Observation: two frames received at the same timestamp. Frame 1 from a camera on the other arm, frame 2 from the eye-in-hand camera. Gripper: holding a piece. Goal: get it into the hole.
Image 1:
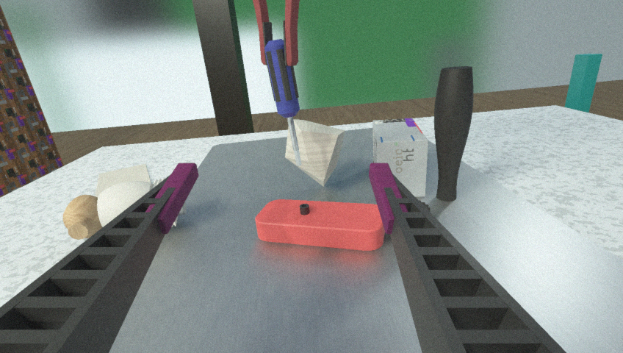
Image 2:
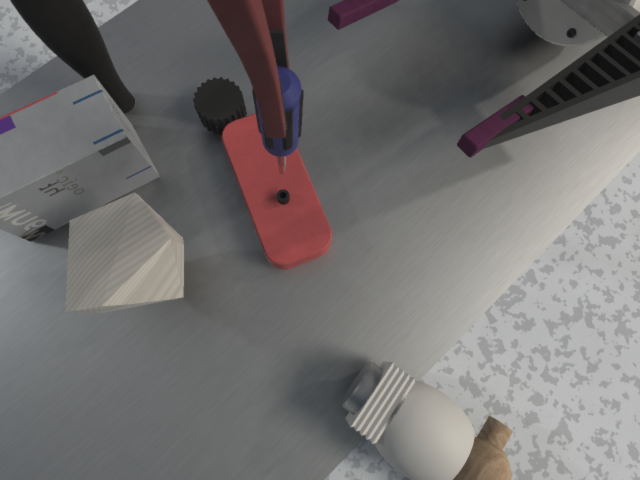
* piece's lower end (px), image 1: (299, 165)
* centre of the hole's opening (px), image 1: (304, 205)
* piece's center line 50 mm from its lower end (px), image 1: (283, 83)
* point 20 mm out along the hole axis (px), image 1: (301, 178)
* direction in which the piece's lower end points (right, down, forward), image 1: [0.17, 0.92, 0.36]
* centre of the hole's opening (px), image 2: (283, 195)
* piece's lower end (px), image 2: (282, 171)
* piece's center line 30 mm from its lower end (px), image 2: (280, 143)
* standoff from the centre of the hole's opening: 29.3 mm
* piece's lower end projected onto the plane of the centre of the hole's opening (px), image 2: (285, 194)
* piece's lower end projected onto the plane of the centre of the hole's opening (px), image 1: (303, 206)
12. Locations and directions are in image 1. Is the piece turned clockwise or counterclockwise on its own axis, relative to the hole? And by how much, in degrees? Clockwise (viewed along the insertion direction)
Unclear from this view: somewhere between 32° clockwise and 3° counterclockwise. A closer look or another angle would help.
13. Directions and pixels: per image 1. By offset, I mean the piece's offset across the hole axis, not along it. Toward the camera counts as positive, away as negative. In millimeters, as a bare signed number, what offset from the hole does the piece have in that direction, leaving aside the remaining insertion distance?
1.2
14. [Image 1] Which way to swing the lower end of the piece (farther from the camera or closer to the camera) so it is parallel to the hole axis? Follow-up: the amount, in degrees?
farther, 1°
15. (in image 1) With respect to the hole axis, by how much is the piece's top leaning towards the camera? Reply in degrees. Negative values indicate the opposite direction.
-1
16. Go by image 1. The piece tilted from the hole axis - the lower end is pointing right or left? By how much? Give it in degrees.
right, 5°
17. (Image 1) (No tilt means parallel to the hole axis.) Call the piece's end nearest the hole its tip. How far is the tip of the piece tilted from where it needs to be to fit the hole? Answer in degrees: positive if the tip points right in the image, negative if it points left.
+5°
